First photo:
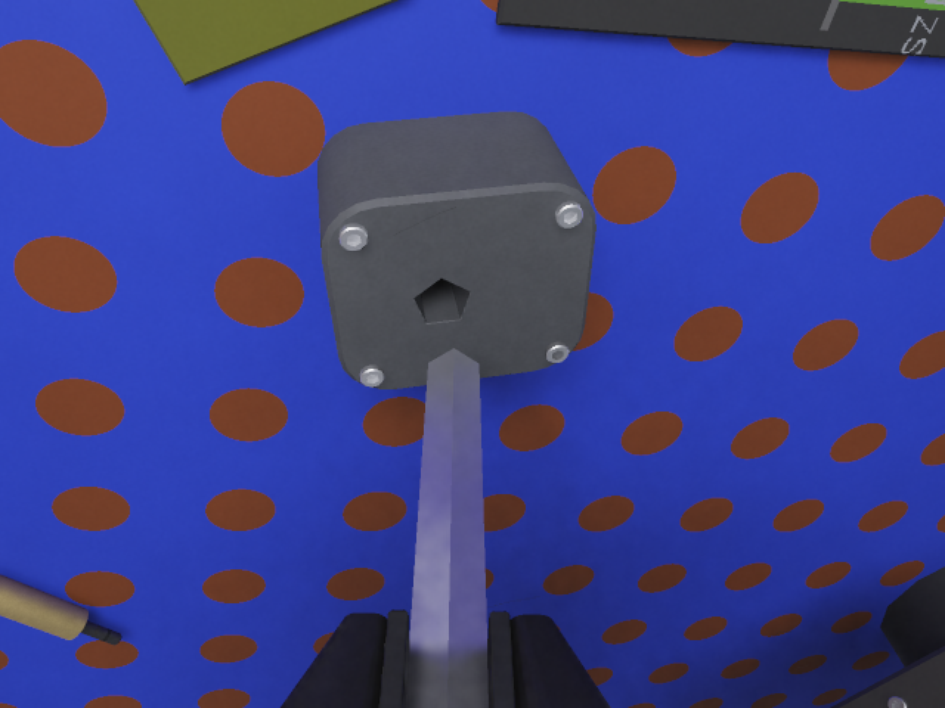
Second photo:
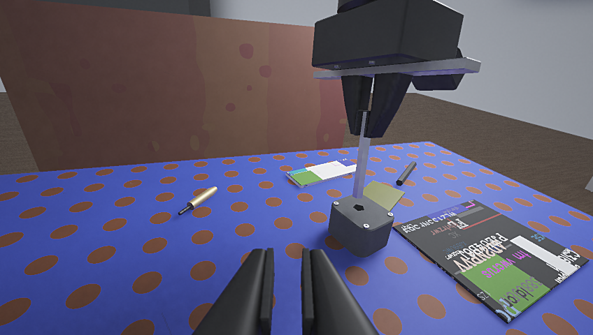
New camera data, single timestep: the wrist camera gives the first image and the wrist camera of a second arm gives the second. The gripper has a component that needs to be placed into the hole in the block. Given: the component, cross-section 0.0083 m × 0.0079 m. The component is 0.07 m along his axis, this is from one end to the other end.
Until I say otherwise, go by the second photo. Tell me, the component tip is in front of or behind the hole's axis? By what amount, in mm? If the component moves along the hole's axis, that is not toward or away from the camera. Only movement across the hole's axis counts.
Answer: In front, 3.4 mm
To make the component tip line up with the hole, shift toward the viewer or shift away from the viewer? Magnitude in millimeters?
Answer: Away, 3.4 mm
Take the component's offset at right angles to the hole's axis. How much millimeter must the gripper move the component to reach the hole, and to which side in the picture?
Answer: 2.8 mm to the right
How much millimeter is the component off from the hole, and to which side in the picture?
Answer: 2.8 mm to the left
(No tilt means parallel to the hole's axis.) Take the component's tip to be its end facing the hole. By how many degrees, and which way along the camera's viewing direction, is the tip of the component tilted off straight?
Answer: 11° toward the camera
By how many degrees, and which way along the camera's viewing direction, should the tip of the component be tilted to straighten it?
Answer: 11° away from the camera
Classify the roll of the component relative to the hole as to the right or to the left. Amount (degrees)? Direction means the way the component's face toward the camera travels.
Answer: Left, 3 degrees
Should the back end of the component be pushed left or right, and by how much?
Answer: Right, 3°
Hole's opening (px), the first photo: [442, 303]
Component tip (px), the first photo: [453, 370]
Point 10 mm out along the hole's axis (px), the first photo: [451, 340]
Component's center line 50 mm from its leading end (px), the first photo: [448, 640]
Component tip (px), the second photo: [357, 196]
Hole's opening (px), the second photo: [358, 207]
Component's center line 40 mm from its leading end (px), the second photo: [363, 150]
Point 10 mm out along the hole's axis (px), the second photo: [360, 197]
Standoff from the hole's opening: 12.4 mm
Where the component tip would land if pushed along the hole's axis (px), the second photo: [355, 208]
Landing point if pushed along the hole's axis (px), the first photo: [442, 323]
